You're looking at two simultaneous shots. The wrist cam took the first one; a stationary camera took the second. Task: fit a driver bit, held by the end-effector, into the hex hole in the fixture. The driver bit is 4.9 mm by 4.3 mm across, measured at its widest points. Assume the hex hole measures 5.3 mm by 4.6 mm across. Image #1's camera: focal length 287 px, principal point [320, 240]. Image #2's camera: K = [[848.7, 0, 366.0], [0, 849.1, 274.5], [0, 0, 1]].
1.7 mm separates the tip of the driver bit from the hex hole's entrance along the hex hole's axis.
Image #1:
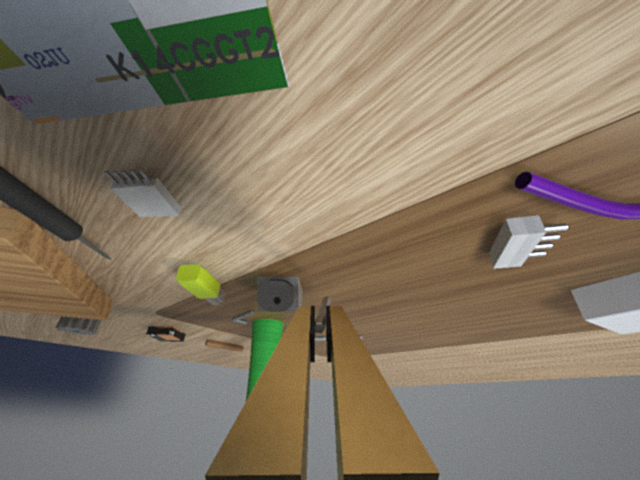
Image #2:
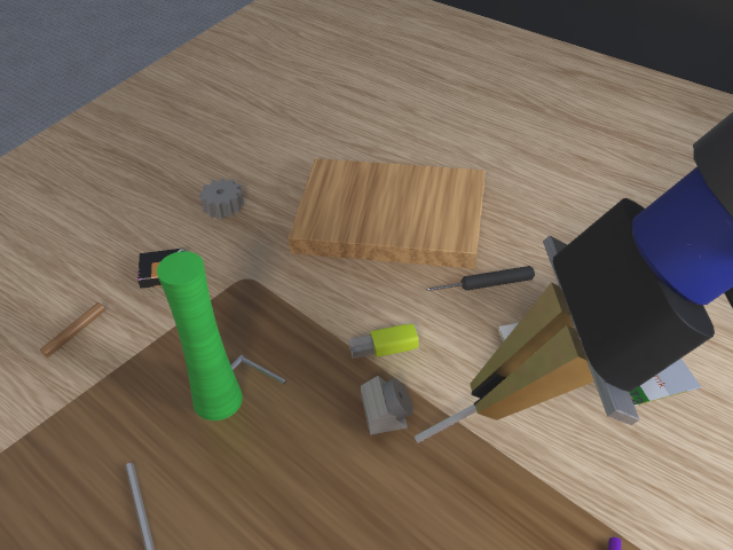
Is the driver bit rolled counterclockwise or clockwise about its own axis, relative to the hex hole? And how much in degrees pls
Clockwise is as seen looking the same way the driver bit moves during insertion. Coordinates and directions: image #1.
Can't tell exactly from this view: probably between 11° clockwise and 21° counterclockwise. I'd look again from closer, or from another side.

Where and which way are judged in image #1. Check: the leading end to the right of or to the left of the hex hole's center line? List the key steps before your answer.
Leading end at [326, 299], hex hole at [277, 300]
Gap along the axis ≈ 1.7 mm
Pushed straight in, it lands at [326, 299]
Its miss has a component of 49.9 px right
Scale that way ≈ 1.54 px/mm
Offset = 49.9 / 1.54 = 32.4 mm
Answer: Right

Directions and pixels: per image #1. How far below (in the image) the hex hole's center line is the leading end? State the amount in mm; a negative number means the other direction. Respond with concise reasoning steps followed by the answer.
Leading end at [326, 299], hex hole at [277, 300]
Gap along the axis ≈ 1.7 mm
Pushed straight in, it lands at [326, 299]
Its miss has a component of 2.5 px toward the top of the picture
Scale that way ≈ 1.56 px/mm
Offset = 2.5 / 1.56 = 1.6 mm
Answer: -1.6
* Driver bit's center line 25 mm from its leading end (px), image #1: [324, 308]
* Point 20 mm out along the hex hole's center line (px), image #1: [269, 307]
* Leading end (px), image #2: [416, 439]
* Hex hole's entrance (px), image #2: [400, 395]
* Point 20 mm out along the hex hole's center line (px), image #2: [428, 379]
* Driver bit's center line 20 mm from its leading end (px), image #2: [445, 423]
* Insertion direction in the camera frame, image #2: [-0.81, 0.51, 0.29]
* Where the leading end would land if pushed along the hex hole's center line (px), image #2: [414, 440]

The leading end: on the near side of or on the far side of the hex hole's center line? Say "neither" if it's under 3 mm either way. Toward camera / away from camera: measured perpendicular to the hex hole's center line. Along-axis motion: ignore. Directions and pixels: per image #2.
Near side

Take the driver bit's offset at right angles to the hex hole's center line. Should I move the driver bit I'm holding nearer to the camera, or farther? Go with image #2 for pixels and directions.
I should move it farther.
